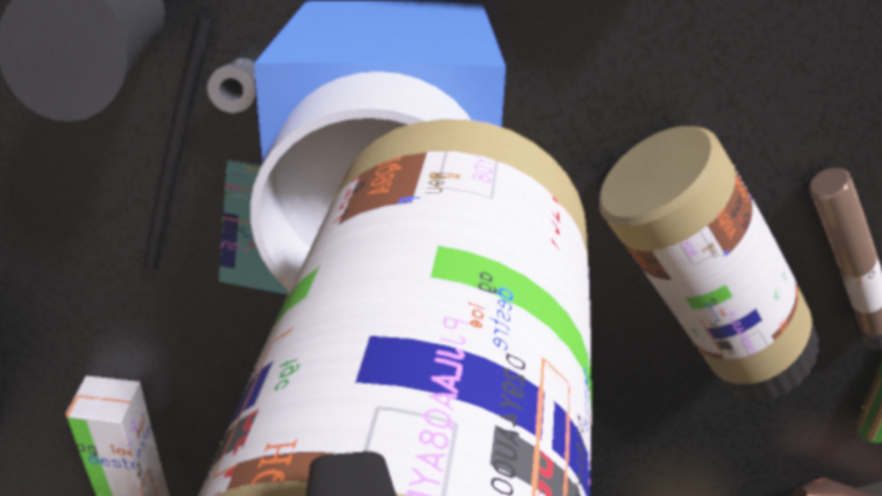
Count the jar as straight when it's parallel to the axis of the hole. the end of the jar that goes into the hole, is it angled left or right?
right

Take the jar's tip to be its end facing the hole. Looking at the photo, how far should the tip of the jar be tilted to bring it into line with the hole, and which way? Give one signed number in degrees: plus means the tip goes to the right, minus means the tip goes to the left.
-8°

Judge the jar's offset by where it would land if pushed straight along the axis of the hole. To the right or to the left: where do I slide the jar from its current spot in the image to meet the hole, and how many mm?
To the left, 17.1 mm

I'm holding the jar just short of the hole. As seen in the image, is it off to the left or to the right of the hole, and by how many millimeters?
To the right, 17.1 mm

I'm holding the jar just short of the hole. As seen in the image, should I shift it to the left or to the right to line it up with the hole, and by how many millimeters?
To the left, 17.1 mm

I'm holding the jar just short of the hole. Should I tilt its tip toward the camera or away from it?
Away from the camera.

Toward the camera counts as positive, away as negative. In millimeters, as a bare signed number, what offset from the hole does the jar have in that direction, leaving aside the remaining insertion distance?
8.4

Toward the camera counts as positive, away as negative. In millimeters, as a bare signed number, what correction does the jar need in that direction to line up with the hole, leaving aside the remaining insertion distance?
-8.4

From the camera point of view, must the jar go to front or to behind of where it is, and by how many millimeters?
To behind, 8.4 mm
